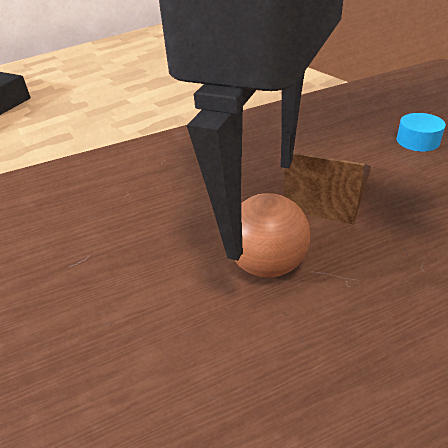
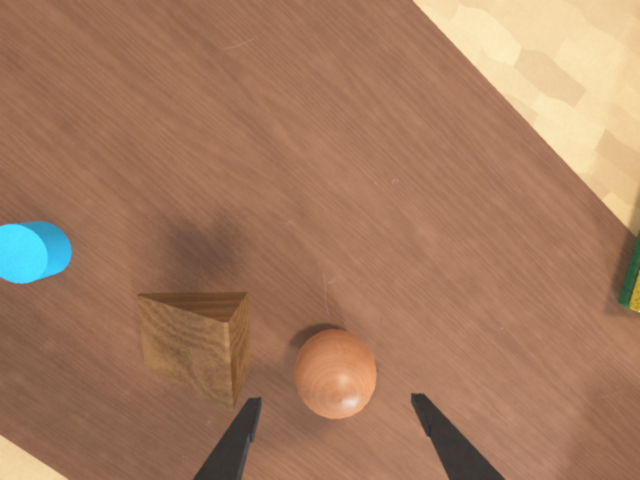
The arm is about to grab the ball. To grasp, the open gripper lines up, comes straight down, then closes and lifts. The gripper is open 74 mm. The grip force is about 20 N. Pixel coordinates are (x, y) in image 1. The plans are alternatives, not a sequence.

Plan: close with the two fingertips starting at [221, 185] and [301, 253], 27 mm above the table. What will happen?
It's held firmly, and lifts cleanly.

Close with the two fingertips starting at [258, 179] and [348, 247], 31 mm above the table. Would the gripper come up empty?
Yes

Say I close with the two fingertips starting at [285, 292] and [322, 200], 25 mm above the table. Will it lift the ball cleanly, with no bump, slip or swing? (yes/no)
no

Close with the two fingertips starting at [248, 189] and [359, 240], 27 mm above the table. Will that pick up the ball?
No.

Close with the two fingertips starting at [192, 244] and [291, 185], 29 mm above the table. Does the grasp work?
No

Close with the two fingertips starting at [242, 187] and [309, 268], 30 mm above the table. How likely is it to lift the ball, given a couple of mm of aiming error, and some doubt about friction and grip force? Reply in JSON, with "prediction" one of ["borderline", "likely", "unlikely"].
{"prediction": "borderline"}
